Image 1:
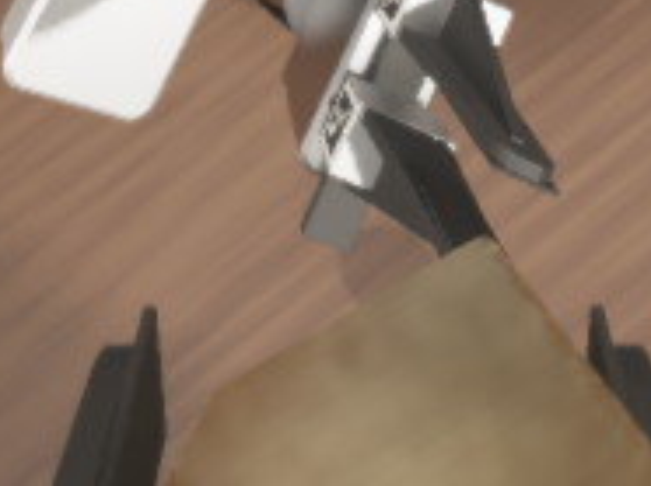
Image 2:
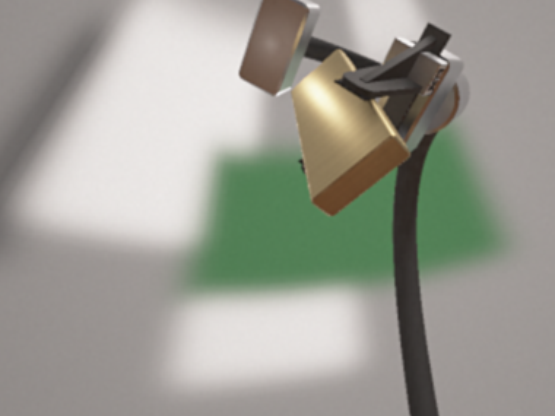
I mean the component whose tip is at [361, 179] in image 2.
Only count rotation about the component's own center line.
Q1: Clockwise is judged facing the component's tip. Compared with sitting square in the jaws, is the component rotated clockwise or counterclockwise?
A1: clockwise

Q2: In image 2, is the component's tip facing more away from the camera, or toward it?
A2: toward

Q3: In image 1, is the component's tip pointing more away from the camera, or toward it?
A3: away
